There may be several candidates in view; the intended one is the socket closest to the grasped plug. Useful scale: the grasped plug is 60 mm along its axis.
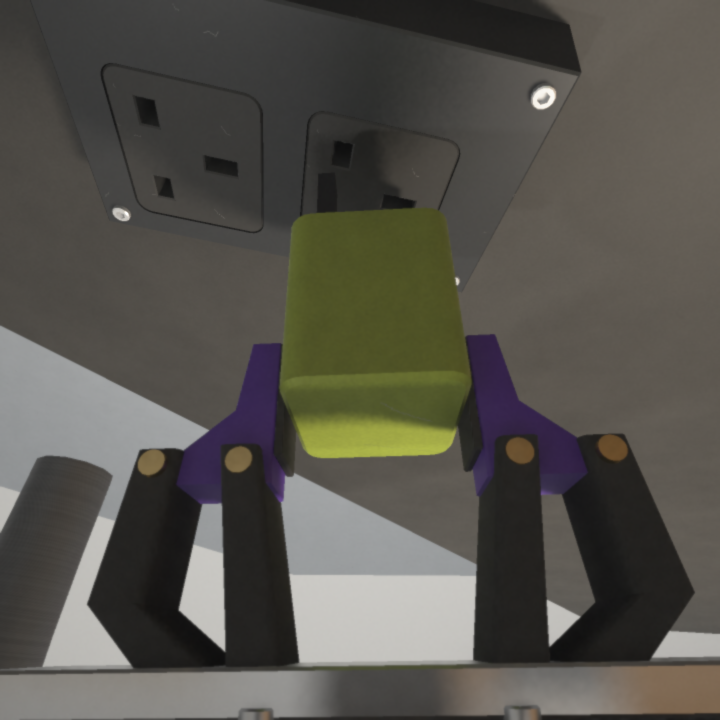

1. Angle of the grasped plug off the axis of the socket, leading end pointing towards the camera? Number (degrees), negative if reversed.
1
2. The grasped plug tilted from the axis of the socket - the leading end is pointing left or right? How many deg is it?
left, 8 degrees
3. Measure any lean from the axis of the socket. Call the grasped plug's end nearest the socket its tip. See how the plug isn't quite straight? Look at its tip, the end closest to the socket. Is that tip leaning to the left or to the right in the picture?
Left
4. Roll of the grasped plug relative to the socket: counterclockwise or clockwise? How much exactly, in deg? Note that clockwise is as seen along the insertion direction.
counterclockwise, 12 degrees
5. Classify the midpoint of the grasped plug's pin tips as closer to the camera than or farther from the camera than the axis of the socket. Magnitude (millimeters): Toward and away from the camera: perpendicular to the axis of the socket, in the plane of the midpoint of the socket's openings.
0 mm
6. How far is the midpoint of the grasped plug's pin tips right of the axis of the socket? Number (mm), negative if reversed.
0
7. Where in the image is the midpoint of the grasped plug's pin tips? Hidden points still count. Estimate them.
(368, 215)
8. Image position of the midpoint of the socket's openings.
(370, 199)
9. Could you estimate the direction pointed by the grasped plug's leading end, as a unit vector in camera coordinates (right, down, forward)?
[-0.01, -0.86, 0.51]
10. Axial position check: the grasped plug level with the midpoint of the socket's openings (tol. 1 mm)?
no
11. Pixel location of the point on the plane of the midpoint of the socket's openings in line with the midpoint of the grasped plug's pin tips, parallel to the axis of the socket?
(370, 199)
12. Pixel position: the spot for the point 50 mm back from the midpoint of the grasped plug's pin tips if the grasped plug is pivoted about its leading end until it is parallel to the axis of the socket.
(343, 378)
